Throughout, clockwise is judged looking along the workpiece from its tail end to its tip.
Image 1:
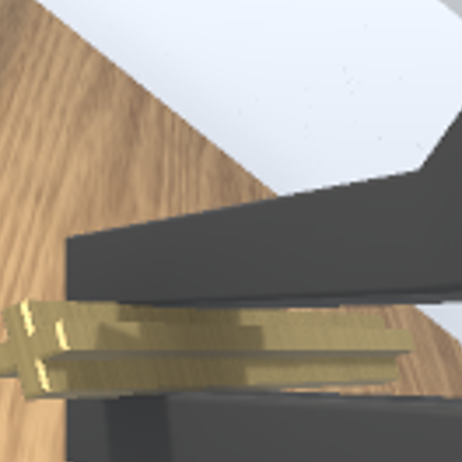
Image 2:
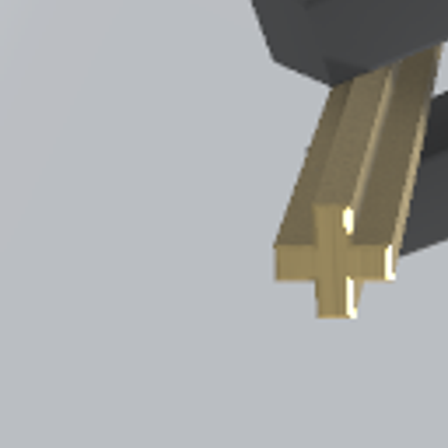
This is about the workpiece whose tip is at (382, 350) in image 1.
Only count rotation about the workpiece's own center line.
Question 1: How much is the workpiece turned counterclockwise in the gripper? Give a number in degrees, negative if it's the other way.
18
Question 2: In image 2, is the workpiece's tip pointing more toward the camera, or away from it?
toward
